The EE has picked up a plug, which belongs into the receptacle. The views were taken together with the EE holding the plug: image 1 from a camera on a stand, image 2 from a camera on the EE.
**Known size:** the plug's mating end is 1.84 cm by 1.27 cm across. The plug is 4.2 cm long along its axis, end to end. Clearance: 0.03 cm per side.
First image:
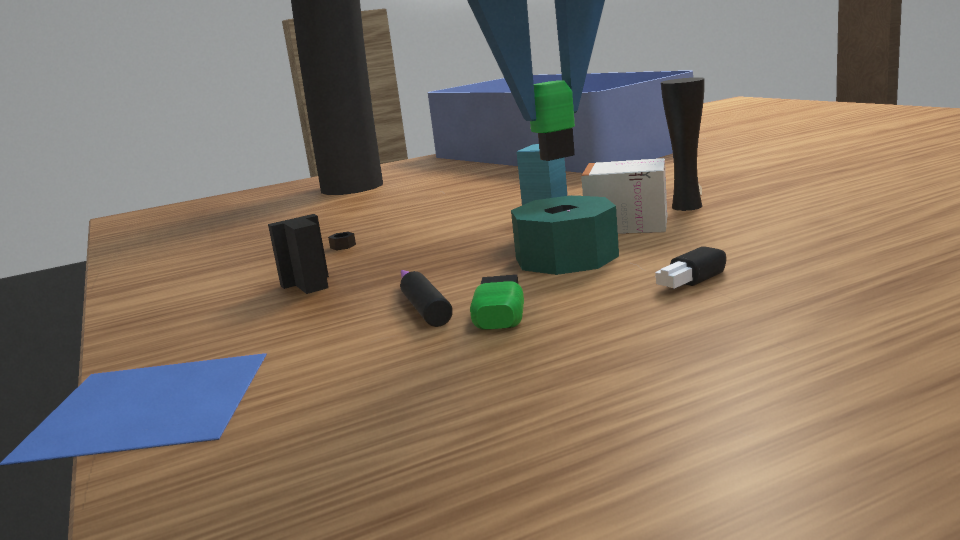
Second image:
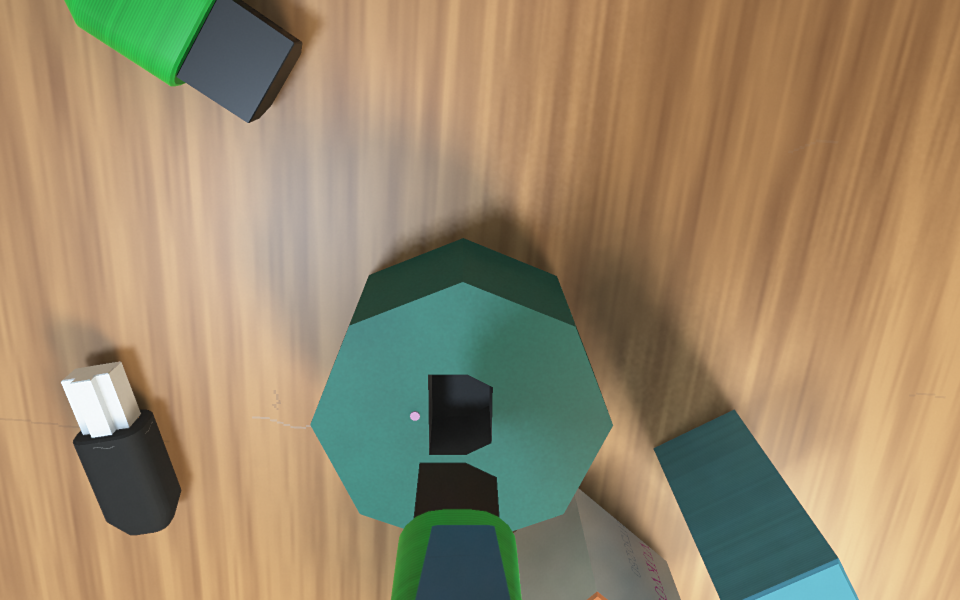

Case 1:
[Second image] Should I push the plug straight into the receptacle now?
Yes. It's lined up and straight, so guide it straight in.
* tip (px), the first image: (555, 157)
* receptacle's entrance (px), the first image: (559, 208)
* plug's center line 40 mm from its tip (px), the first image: (549, 87)
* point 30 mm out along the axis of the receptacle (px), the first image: (555, 158)
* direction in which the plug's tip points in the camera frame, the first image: [0.11, 0.95, 0.30]
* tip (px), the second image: (458, 508)
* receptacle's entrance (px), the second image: (460, 415)
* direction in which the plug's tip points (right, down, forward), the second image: [-0.01, -0.35, 0.94]
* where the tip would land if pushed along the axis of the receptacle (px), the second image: (459, 416)
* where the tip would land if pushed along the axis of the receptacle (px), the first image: (559, 208)
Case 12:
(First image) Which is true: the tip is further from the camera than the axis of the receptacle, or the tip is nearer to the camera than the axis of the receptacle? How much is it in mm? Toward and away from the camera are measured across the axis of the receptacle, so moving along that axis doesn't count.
0 mm
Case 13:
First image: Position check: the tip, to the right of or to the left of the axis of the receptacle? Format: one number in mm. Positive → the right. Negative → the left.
0
